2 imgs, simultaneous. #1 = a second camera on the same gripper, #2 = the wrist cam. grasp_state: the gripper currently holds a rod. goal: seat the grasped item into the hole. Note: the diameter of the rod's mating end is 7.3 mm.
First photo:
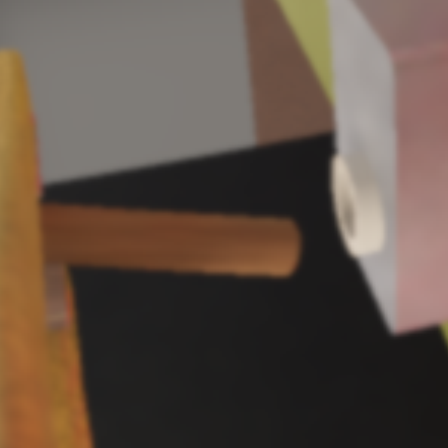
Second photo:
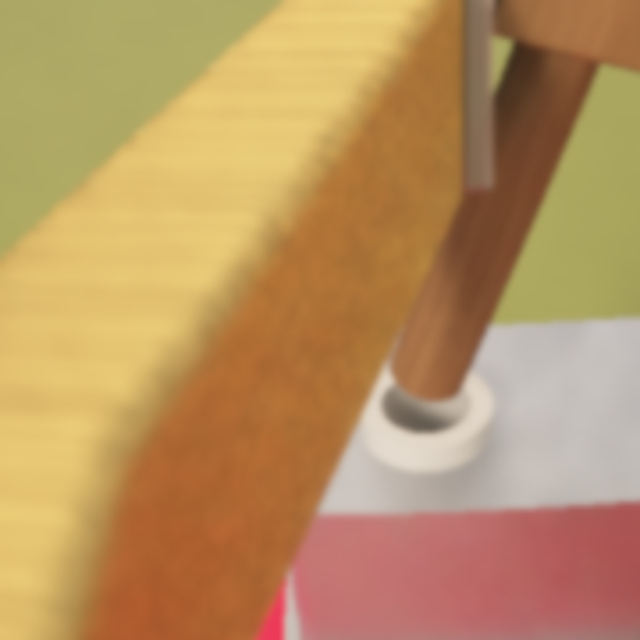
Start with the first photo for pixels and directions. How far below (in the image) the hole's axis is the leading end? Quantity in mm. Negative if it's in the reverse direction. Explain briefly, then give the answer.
Leading end at [291, 247], hole at [346, 205]
Gap along the axis ≈ 9.2 mm
Pushed straight in, it lands at [359, 233]
Its miss has a component of 30.3 px toward the bottom of the picture
Scale that way ≈ 7.5 px/mm
Offset = 30.3 / 7.5 = 4.0 mm
Answer: 4.0
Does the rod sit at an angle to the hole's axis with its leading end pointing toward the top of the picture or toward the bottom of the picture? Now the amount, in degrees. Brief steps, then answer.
Leading end at [291, 247]
30 mm back along its center line: [62, 234]
If it were straight, that would be at [62, 288]
The difference has a component of 53.1 px toward the top of the picture
At about 7.84 px/mm, that's 53.1 / 7.84 = 6.8 mm
Its tail end leans asin(6.8 / 30) = 13° that way, so its leading end points toward the bottom of the picture
Answer: Down, 13°
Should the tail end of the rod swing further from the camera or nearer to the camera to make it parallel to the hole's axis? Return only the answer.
Further
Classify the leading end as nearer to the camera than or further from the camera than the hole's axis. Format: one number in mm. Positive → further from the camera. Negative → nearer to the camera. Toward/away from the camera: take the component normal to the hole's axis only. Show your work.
The first photo: leading end at [291, 247], hole at [346, 205]
The second photo: leading end at [424, 378], hole at [426, 403]
Let g be the gap along the axis, d the offset away from the first photo's camera, and s the offset downward in the first photo
s ≈ 4.0 mm
In the first photo it looks 8.0 mm out along the axis: 0.98 g + 0.2 d = 8.0
In the second photo it looks -0.1 mm across the axis (right is positive): -0.61 d - 0.79 s = -0.1
Solving: g = 9.2 mm, d = -5.0 mm
Answer: -5.0
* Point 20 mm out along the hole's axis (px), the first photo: [201, 233]
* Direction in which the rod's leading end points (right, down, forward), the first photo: [0.99, 0.09, 0.07]
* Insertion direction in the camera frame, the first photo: [0.98, -0.18, -0.09]
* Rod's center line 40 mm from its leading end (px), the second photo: [568, 22]
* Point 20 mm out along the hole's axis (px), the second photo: [421, 248]
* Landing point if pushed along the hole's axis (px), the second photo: [426, 446]
